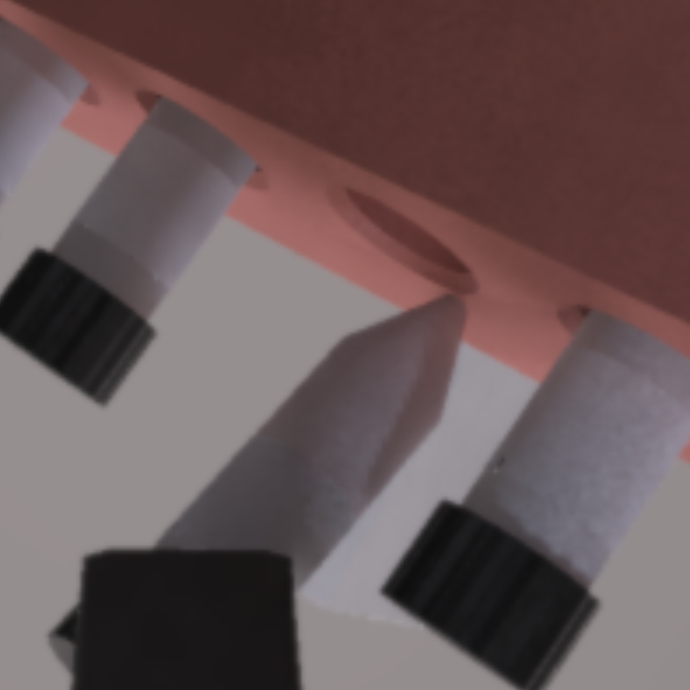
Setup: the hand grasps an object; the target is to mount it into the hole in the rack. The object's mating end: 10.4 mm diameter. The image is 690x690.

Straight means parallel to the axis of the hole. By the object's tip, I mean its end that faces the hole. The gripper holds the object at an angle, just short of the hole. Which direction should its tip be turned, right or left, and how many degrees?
Left, 6 degrees
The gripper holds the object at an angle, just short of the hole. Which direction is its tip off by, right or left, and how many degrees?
Right, 6 degrees
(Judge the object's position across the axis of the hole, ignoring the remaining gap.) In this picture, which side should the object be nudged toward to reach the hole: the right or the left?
It should be nudged toward the left.
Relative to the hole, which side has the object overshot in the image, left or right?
Right
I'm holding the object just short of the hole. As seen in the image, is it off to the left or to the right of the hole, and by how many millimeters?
To the right, 6.6 mm
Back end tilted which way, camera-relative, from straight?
Toward the camera.
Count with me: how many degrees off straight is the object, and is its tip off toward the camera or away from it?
18 degrees, away from the camera.
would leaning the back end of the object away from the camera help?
yes
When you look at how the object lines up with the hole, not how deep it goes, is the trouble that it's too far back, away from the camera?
Yes
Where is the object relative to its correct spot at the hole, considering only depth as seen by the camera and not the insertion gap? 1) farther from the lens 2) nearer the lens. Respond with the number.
1
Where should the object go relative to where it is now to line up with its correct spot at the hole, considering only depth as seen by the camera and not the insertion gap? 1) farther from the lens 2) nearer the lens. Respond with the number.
2
